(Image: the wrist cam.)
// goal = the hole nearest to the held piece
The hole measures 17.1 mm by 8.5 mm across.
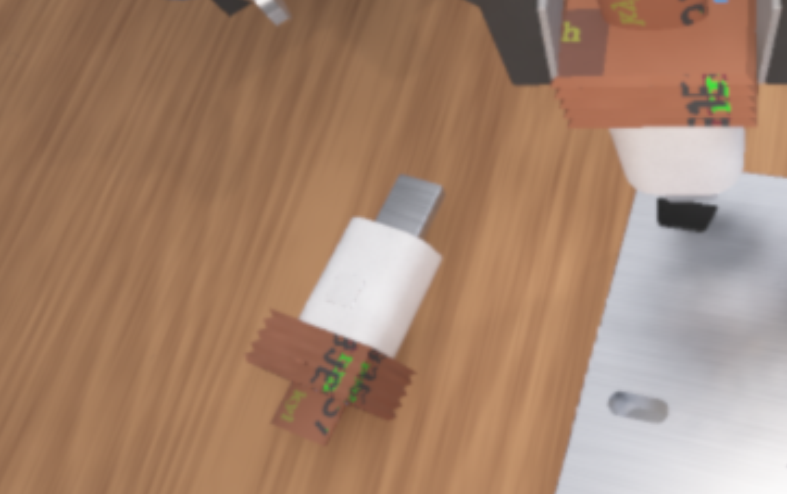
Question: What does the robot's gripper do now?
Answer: Swing the held piece's back end 3° to the left, pivoting on its tip. Roll it 10° clockwise, as seen from its back end. Shift the held piece 4.5 mm to the left and 1.0 mm toward the viewer. Then push it straight in.
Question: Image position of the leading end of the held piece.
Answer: [692, 187]
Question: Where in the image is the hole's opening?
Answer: [684, 215]
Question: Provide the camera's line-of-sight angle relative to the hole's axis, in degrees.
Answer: 26°
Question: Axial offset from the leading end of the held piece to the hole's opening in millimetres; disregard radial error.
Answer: 11.3 mm
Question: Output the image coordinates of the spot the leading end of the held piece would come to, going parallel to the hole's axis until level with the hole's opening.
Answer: [698, 206]
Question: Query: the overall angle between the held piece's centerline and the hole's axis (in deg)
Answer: 4°
